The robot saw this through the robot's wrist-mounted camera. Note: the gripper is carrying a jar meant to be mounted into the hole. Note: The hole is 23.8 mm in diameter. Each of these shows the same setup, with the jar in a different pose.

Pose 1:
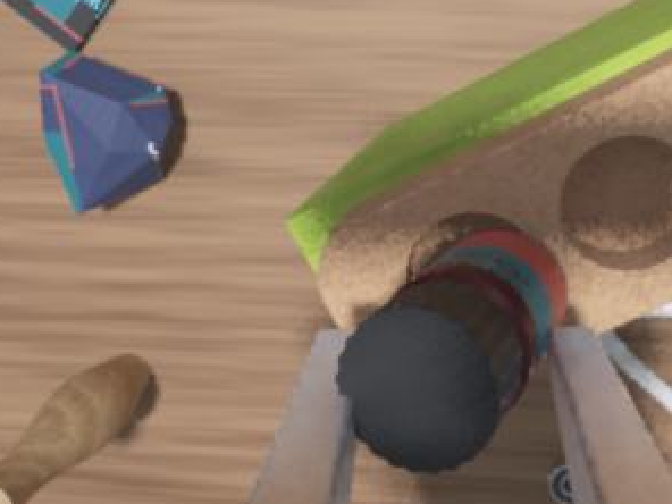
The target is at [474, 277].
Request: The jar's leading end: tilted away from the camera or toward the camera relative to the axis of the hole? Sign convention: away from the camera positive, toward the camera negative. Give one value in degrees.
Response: 6.9

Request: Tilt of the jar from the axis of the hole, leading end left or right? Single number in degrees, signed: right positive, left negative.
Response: 15.3
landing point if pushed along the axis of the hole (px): [506, 279]

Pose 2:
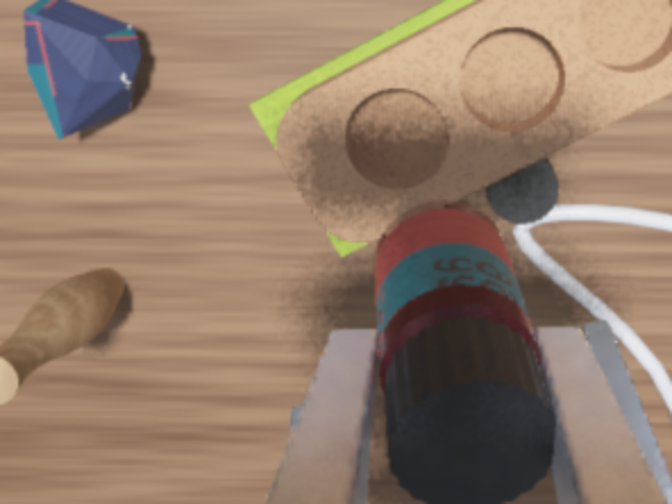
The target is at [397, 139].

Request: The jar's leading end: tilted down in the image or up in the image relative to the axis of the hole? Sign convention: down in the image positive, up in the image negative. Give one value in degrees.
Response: -9.4

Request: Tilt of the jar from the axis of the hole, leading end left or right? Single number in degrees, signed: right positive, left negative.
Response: -5.0
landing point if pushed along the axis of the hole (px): [438, 164]

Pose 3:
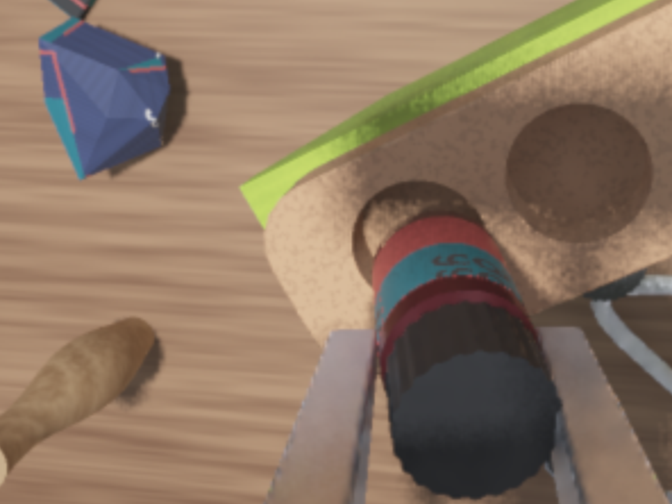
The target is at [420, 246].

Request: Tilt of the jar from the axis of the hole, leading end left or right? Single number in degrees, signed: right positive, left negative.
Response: -13.3
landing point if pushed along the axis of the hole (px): [437, 260]

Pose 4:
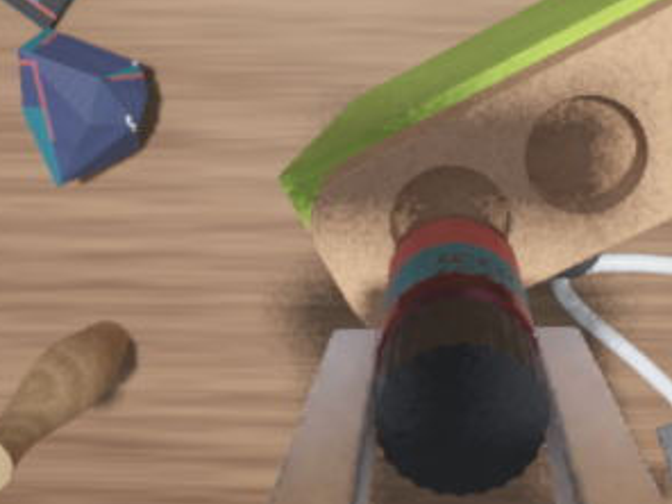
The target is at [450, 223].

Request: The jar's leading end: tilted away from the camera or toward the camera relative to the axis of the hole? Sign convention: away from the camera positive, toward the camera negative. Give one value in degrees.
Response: 0.0

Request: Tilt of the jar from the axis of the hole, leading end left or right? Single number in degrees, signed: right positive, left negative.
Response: 0.0
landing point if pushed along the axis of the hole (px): [450, 223]
